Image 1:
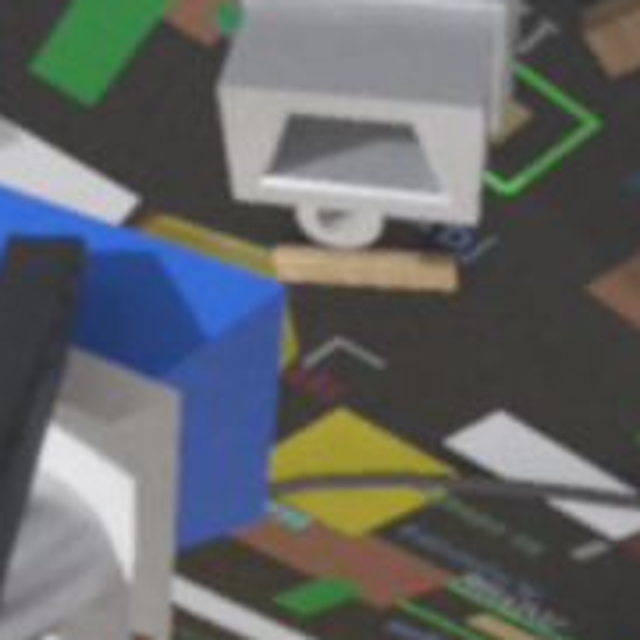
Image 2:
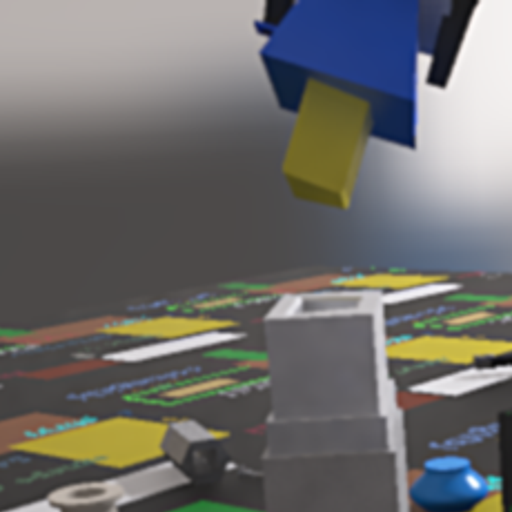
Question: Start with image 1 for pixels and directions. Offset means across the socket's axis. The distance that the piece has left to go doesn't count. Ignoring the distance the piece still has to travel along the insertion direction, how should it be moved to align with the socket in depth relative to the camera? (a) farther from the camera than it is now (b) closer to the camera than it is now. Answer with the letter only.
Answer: b

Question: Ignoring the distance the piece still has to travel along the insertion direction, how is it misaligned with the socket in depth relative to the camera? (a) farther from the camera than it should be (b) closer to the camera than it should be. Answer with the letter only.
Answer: a

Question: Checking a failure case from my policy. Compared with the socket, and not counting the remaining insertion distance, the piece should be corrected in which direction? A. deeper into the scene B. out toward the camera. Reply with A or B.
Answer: B

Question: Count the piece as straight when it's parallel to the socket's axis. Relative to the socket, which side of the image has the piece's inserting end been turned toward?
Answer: Right

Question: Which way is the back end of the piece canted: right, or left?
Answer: It's canted left.

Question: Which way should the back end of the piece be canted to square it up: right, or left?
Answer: It should be canted right.

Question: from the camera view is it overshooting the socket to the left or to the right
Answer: to the left

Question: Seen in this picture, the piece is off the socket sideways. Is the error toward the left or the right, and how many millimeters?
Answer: Toward the left, 18 mm

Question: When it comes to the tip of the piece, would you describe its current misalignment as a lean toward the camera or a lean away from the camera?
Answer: Away

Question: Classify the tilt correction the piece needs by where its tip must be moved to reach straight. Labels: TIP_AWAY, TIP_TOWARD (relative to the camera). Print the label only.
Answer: TIP_TOWARD
